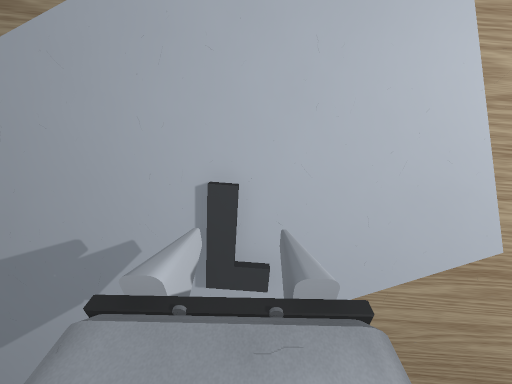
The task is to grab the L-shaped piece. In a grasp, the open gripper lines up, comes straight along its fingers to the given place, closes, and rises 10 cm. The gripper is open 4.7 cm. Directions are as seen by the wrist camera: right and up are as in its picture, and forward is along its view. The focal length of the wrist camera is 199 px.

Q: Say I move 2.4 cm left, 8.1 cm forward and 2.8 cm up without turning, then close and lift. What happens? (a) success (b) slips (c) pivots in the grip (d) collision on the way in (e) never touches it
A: a

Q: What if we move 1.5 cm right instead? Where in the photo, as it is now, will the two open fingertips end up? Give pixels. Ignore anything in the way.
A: (225, 236) and (305, 237)

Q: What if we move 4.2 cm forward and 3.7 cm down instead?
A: (215, 270) and (273, 271)

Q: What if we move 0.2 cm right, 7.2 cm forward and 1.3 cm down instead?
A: (223, 233) and (273, 233)

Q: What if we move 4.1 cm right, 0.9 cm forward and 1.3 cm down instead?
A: (269, 254) and (343, 255)

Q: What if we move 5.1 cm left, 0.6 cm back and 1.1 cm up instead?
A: (106, 219) and (189, 220)

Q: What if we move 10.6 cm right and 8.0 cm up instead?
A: (379, 101) and (459, 102)

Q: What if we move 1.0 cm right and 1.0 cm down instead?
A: (218, 253) and (297, 254)
